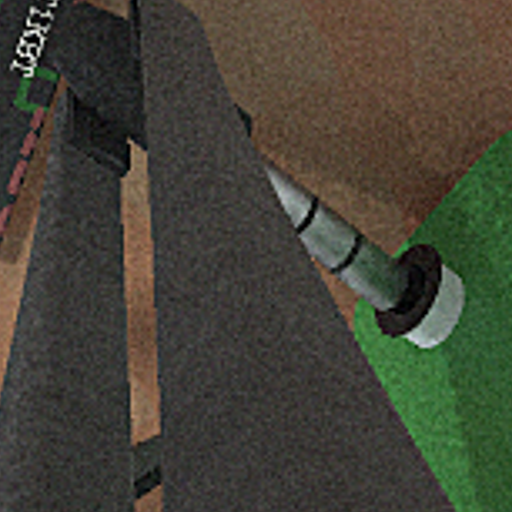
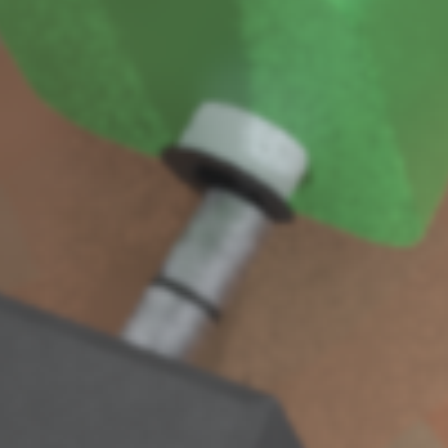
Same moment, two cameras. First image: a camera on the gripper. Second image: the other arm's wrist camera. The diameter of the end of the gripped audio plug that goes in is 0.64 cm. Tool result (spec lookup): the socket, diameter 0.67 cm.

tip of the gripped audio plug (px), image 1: (395, 291)
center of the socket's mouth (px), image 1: (408, 289)
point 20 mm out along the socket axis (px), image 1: (285, 203)
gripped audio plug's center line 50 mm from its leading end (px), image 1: (101, 55)
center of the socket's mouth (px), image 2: (226, 185)
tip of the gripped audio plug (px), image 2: (246, 201)
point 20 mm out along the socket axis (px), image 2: (105, 409)
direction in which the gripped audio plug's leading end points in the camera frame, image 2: [0.44, -0.76, 0.47]
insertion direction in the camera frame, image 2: [0.38, -0.78, 0.49]
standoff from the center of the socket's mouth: 0.3 mm
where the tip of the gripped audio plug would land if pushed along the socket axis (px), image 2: (248, 198)
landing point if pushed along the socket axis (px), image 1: (396, 293)

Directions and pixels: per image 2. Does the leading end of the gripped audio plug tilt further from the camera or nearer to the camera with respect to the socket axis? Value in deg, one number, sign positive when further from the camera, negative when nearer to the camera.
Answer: -1

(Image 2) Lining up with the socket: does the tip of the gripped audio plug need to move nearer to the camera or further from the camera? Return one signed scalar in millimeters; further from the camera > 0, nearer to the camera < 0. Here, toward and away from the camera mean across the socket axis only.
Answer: -0.5

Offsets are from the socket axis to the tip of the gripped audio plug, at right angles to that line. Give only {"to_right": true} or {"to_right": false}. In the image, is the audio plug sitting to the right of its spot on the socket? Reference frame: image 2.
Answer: {"to_right": true}

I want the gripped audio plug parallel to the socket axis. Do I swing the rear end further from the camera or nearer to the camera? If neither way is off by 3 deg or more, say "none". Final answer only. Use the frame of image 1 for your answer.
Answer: none
